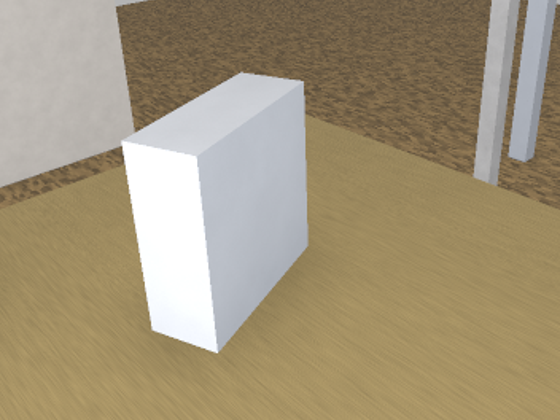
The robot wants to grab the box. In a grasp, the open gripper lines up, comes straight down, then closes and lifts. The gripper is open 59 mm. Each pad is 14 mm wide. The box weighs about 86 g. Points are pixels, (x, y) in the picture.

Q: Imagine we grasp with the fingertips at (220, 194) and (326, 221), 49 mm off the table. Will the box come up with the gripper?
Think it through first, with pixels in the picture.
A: Way in: a finger hits the box at (218, 97).
Answer: No
